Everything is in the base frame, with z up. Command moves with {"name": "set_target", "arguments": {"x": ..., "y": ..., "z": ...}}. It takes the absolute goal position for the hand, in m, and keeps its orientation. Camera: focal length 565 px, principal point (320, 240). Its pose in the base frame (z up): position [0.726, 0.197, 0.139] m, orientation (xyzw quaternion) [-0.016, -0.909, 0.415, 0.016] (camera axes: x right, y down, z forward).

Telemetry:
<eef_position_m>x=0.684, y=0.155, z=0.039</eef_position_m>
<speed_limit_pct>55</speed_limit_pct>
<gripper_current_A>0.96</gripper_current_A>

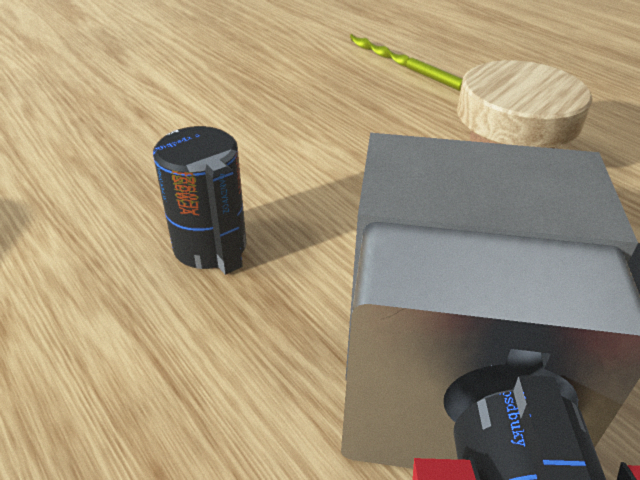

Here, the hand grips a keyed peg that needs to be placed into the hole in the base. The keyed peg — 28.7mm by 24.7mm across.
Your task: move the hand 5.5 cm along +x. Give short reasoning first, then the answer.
Now at x=0.684, y=0.155, z=0.039
Move by x=0.055, y=0.000, z=0.000
x: 0.684 + 0.055 = 0.739
y: 0.155 + 0.000 = 0.155
z: 0.039 + 0.000 = 0.039
Final answer: {"name": "set_target", "arguments": {"x": 0.739, "y": 0.155, "z": 0.039}}
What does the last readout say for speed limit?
55%
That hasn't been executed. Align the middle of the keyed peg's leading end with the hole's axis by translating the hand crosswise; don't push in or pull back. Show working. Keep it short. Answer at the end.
Now at x=0.684, y=0.155, z=0.039
Move by x=0.002, y=0.000, z=0.004
x: 0.684 + 0.002 = 0.686
y: 0.155 + 0.000 = 0.155
z: 0.039 + 0.004 = 0.043
Final answer: {"name": "set_target", "arguments": {"x": 0.686, "y": 0.155, "z": 0.043}}
